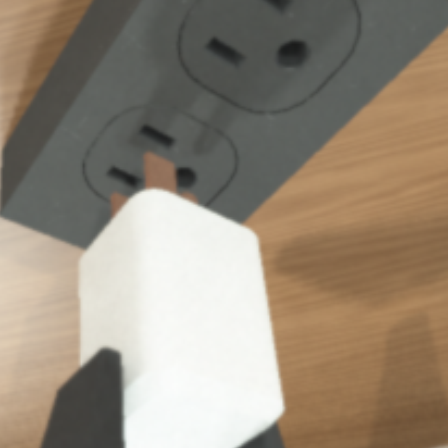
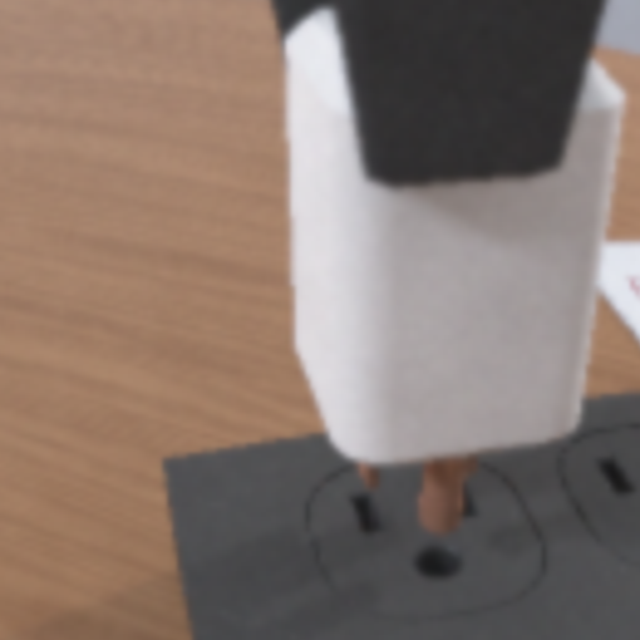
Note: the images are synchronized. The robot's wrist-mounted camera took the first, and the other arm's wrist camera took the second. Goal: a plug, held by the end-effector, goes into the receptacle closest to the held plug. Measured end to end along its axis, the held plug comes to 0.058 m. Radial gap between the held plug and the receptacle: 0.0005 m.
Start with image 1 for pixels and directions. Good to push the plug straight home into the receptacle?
Yes. It's lined up and straight, so push it straight in.
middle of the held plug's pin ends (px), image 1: (162, 188)
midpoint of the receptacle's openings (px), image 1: (160, 167)
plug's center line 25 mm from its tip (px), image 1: (170, 283)
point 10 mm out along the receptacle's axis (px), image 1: (163, 202)
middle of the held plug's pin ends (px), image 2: (426, 493)
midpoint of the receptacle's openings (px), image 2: (424, 530)
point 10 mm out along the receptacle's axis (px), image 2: (427, 469)
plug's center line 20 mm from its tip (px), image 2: (433, 359)
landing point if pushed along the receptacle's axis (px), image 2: (424, 530)
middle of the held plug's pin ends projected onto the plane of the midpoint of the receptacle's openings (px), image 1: (160, 167)

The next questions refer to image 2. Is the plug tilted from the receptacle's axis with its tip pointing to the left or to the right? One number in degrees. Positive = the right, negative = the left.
0

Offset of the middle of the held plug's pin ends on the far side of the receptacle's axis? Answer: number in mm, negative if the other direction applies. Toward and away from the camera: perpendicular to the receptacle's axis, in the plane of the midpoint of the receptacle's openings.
0.1
